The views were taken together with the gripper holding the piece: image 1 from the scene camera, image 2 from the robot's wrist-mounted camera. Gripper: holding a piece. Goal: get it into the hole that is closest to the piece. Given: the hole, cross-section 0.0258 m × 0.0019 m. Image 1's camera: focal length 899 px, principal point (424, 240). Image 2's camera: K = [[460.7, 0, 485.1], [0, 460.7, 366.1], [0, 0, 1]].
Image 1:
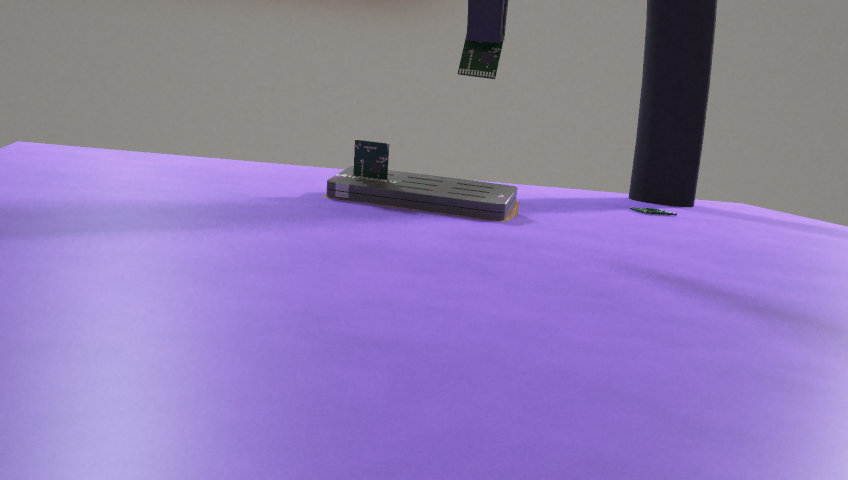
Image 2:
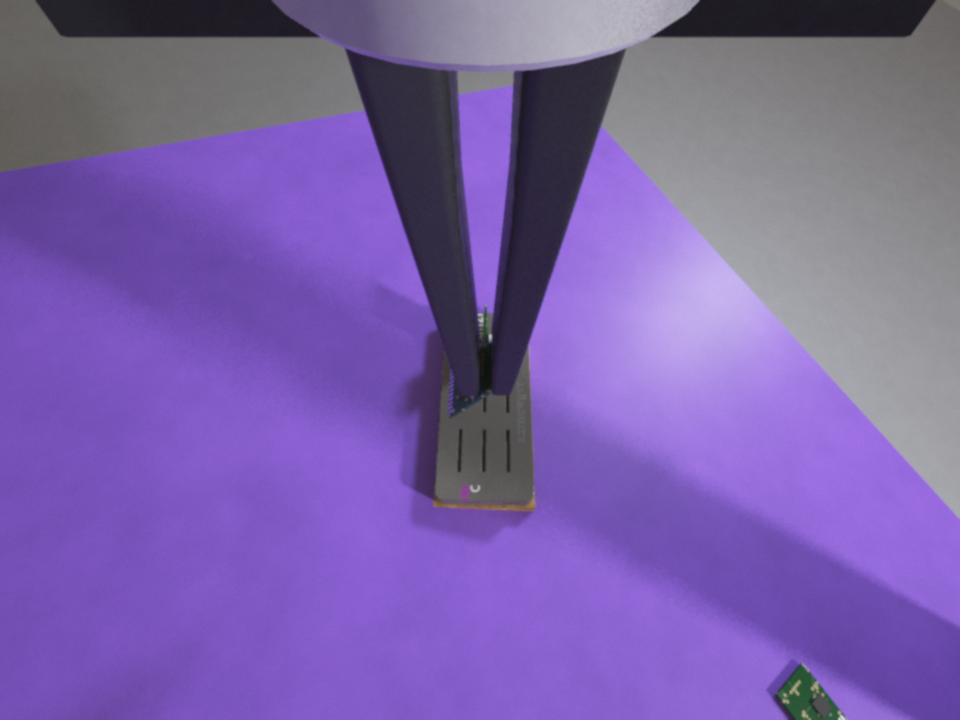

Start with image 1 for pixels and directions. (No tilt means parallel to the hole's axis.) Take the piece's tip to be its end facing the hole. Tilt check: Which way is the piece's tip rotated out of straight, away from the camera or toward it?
The tip is rotated 31° toward the camera.

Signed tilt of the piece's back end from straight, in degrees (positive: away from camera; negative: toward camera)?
+31°

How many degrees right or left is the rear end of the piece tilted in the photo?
7° right.
